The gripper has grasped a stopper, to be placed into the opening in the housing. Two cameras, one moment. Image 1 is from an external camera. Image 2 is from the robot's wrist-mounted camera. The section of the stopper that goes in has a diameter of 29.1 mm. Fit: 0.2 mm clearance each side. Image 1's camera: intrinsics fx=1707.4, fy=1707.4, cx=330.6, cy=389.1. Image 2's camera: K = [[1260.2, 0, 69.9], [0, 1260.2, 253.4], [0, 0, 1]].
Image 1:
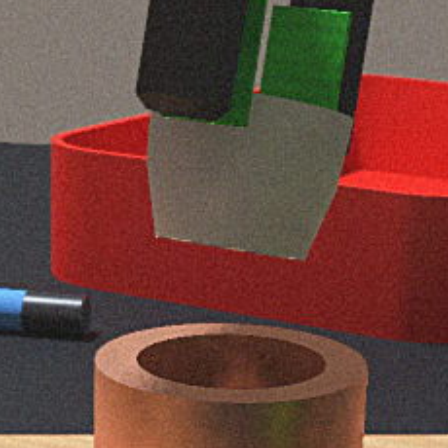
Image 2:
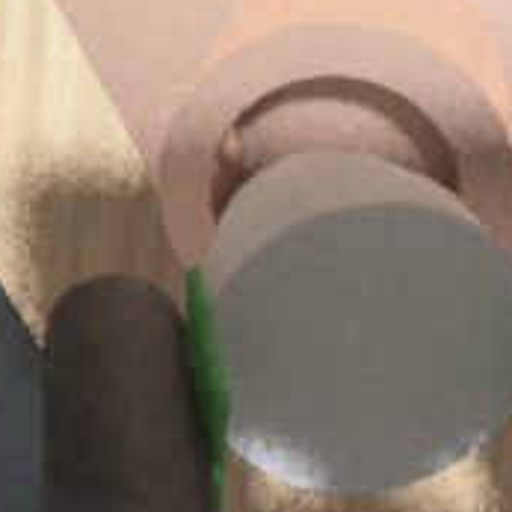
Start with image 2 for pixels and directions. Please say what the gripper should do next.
Swing the stopper's rear end 15.6 degrees left, pivoting on its leading end. Move the stopper 0.0010 m away from the camera. Then slide it straight in.
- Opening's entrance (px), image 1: (231, 360)
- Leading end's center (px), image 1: (230, 248)
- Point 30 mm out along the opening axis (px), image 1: (237, 168)
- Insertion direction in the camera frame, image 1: [-0.05, 0.95, 0.30]
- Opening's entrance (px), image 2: (331, 194)
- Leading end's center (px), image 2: (321, 248)
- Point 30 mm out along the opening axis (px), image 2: (307, 309)
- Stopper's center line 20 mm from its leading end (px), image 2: (362, 343)
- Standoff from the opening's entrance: 0.0176 m
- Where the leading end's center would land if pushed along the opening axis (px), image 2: (334, 187)
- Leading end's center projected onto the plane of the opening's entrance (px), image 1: (226, 358)
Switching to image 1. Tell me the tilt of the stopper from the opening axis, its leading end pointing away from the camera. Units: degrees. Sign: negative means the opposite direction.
-13.9
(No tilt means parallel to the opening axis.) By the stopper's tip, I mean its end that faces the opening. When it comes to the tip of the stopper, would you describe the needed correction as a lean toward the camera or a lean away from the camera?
Away
